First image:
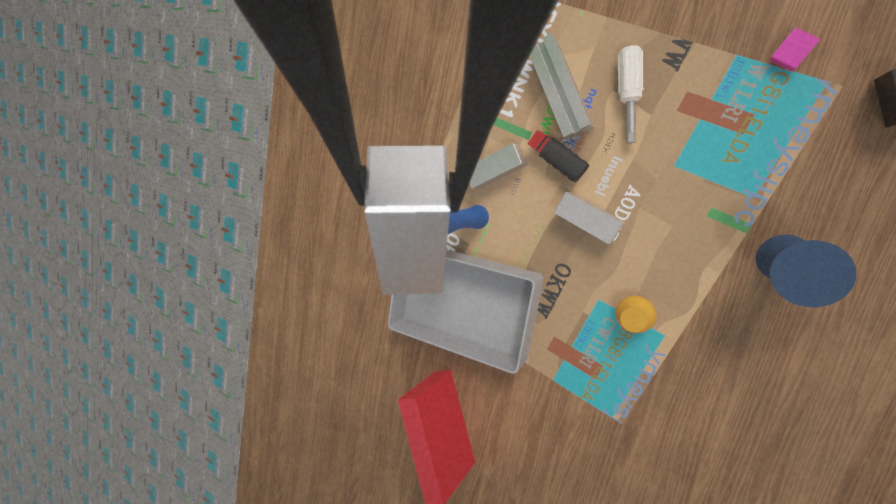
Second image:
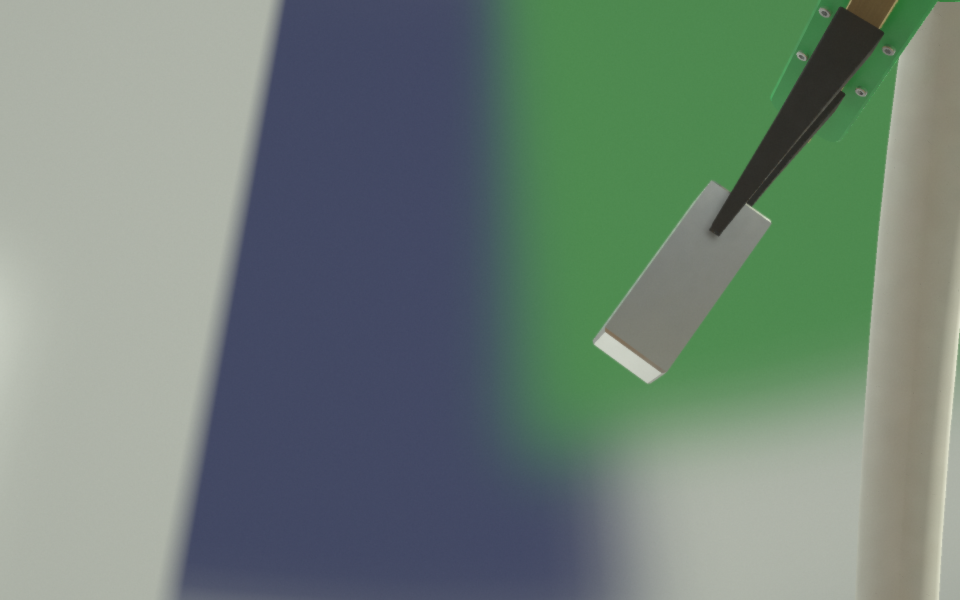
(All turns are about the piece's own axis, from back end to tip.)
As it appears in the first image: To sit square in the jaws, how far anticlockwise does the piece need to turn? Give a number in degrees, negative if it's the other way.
-6
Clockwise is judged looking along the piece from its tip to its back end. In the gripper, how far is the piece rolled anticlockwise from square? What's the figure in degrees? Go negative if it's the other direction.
-6
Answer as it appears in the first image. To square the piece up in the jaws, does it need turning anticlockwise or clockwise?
Clockwise
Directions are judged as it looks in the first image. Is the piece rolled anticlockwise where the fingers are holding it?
Yes
